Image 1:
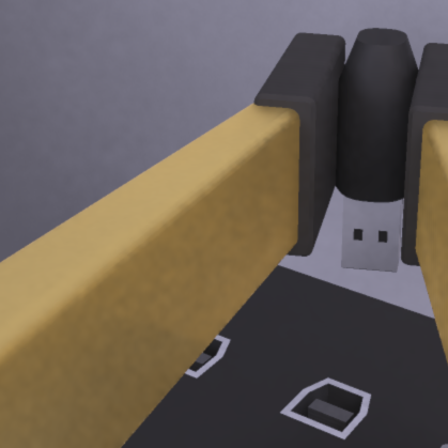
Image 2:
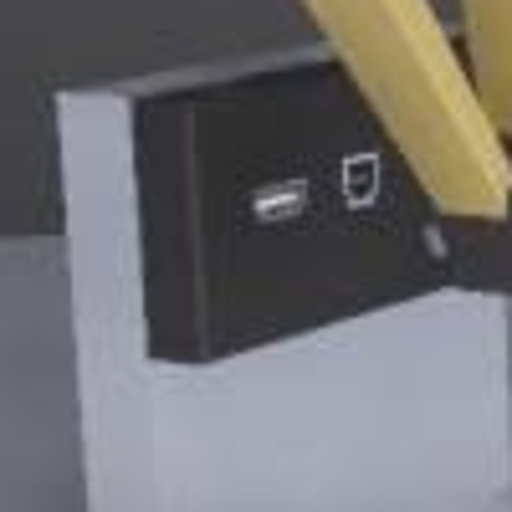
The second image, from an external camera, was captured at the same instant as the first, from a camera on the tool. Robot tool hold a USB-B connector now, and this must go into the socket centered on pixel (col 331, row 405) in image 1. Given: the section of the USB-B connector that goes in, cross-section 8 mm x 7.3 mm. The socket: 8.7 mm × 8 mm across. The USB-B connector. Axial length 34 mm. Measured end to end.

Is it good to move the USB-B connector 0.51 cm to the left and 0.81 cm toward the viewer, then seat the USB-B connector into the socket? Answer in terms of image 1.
Not yet. Roll the USB-B connector 23° clockwise, as seen from its rear end. Then make that move, and slide it straight in.
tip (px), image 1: (372, 257)
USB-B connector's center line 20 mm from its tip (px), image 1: (377, 131)
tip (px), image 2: (438, 233)
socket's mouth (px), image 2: (360, 180)
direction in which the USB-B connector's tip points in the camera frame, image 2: [-0.78, -0.10, 0.61]
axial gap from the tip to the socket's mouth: 1.97 cm
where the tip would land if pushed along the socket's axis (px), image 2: (361, 226)
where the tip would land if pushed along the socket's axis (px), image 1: (366, 370)
